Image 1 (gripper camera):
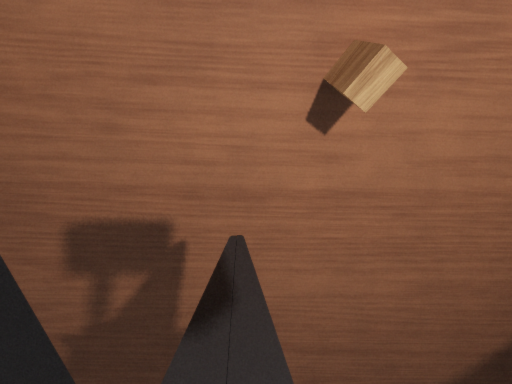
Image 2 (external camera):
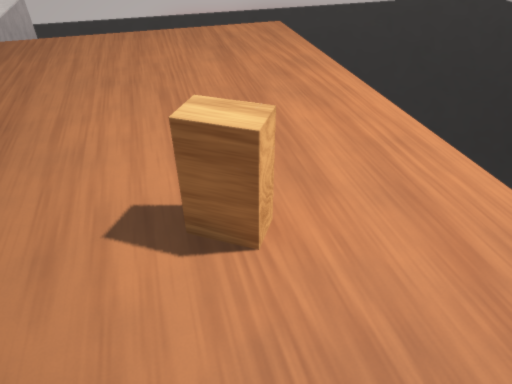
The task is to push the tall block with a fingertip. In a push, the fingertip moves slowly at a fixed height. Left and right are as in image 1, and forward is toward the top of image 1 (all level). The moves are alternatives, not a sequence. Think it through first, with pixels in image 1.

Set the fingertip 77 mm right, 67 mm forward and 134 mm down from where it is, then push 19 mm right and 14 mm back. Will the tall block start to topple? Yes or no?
Center of mass: [359, 73]
Path: [342, 53] to [363, 73]
The push is 55 mm up, and the edge of the base is 13 mm past the center of mass.
Tipping takes table friction over about 0.2, and most tables have more.
Answer: Yes

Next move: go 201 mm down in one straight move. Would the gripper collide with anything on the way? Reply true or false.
Path of the gripper's tip: [237, 240] to [245, 116]
Height above the table: 189 mm to -12 mm
After 189 mm, a finger hits the table at [244, 117].
Answer: true
